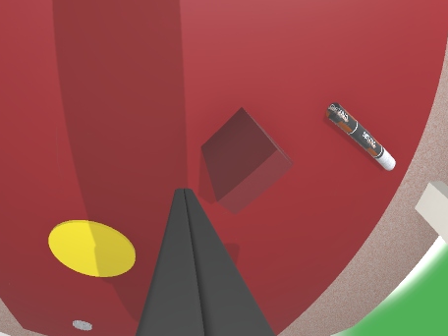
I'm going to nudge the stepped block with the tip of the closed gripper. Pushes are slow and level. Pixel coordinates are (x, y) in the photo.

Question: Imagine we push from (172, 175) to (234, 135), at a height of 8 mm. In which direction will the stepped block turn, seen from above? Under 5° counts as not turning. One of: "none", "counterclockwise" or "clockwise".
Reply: clockwise

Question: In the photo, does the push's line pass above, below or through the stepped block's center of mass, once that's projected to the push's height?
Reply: Above it

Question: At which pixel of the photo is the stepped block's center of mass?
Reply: (246, 157)
